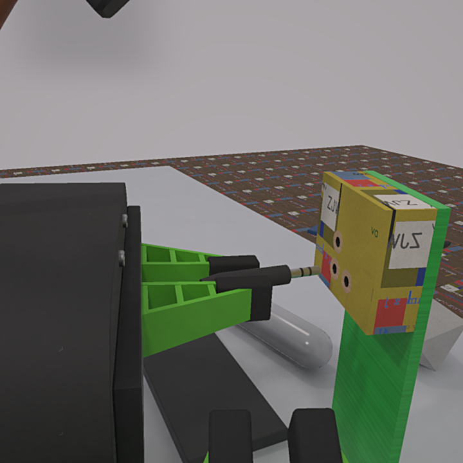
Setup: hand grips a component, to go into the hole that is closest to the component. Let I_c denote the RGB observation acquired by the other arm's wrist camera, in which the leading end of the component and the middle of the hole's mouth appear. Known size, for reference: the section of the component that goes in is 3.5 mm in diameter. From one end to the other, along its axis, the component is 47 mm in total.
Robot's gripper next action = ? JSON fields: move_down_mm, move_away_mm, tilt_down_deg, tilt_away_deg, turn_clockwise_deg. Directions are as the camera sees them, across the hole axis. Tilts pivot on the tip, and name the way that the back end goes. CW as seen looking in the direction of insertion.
{"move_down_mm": -0.2, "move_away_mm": -0.1, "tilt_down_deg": -4, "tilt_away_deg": 11, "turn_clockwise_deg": 0}
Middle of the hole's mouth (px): (334, 268)
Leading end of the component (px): (318, 270)
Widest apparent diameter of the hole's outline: 11 px
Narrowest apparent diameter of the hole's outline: 4 px
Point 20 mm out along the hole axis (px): (284, 271)
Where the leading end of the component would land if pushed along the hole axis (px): (334, 269)
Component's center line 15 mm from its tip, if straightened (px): (280, 271)
